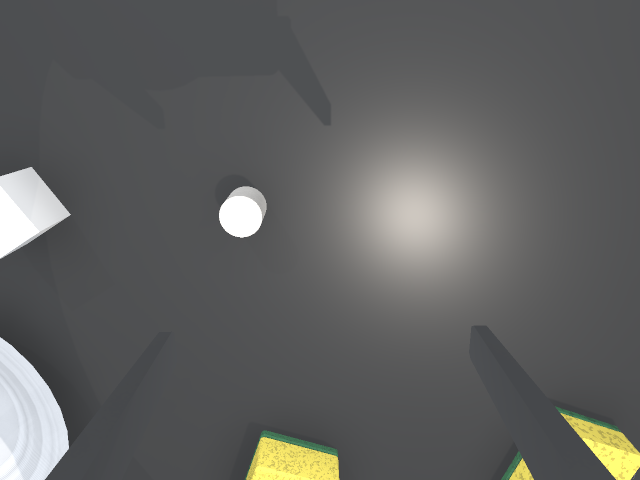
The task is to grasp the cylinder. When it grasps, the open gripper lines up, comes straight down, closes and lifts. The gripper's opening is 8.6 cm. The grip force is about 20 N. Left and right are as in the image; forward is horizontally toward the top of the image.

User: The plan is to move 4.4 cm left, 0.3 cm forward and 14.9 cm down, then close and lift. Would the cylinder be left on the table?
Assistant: No

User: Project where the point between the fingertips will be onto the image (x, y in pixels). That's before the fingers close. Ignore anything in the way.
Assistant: (245, 205)

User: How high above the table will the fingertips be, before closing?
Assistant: 1.8 cm

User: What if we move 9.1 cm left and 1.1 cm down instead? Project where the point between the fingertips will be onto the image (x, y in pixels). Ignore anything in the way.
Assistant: (34, 324)

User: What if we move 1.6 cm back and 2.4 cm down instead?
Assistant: (322, 346)

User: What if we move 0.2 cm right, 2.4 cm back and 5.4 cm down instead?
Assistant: (326, 325)

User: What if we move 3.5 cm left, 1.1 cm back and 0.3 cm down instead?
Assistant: (208, 369)
